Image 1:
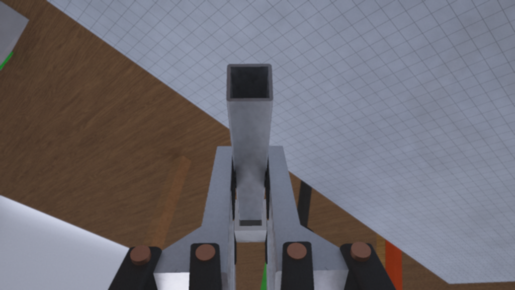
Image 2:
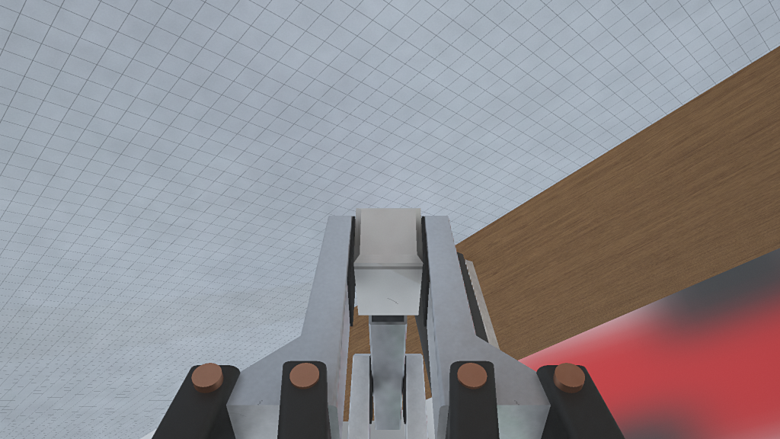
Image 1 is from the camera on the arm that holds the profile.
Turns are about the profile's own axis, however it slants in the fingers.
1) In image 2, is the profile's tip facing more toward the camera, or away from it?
Toward
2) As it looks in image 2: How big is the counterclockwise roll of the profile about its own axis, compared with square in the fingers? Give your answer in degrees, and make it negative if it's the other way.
0
